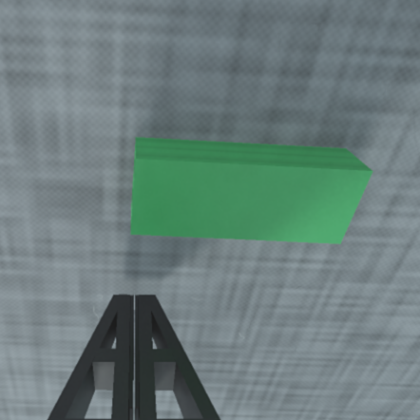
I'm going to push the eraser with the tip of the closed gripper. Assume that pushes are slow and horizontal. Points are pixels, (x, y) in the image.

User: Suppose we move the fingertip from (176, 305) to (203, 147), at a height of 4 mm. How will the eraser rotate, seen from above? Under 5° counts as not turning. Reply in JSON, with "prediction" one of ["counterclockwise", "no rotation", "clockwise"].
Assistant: {"prediction": "clockwise"}
